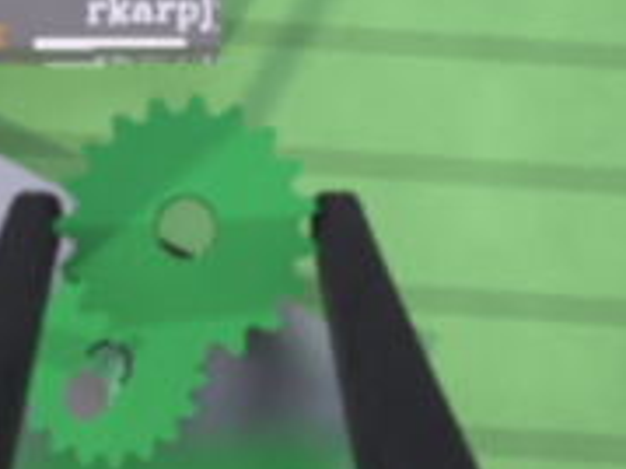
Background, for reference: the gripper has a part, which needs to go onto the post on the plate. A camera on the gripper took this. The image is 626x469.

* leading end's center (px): (186, 228)
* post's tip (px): (85, 396)
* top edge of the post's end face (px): (86, 371)
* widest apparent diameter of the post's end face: 50 px
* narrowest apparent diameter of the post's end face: 47 px
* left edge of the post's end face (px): (62, 396)
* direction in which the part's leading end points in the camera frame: [0.00, 0.25, 0.97]

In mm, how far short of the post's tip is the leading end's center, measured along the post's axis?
Unclear when looking along the axis: about 0 to 6 mm. A look from the side would settle it.
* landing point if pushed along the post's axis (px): (186, 228)
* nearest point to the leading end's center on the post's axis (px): (84, 397)

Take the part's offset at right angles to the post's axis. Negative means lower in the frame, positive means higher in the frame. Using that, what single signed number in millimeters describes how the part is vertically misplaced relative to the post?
+21 mm

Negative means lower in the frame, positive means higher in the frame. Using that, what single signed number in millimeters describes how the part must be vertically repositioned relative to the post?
-21 mm

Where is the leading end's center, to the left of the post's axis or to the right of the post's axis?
right

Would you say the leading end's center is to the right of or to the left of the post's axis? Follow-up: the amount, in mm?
13 mm right

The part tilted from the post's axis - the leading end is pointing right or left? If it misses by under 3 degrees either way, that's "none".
none
